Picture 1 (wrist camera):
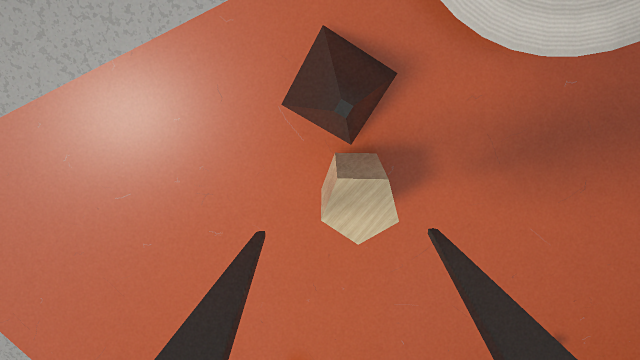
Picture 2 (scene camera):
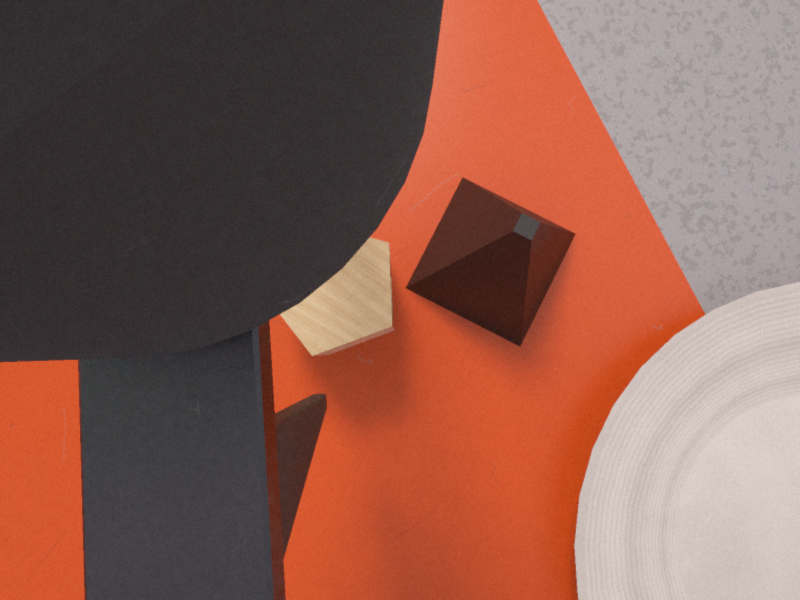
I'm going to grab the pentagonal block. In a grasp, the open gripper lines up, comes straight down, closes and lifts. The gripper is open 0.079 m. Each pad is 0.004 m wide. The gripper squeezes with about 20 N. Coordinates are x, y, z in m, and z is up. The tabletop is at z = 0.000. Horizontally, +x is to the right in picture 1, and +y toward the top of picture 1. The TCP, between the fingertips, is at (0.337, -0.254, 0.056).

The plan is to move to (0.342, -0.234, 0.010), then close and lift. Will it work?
Yes
